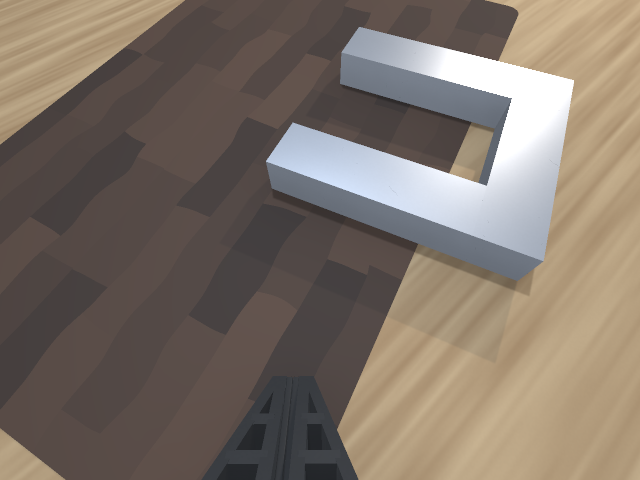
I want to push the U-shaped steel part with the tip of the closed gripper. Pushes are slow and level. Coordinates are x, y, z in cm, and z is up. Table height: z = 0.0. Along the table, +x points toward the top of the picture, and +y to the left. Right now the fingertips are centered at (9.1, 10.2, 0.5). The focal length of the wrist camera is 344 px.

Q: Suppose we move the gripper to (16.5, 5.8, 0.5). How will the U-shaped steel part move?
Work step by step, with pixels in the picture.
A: The push goes from (293, 383) to (404, 196).
In the picture, it goes mostly up.
The center of mass is at (443, 139). Projected to the push's height, it's at (440, 145).
The push's line passes through the center of mass.
Pushing up, through the center of mass, slides it with almost no turn.
Answer: It slides along with almost no turn.
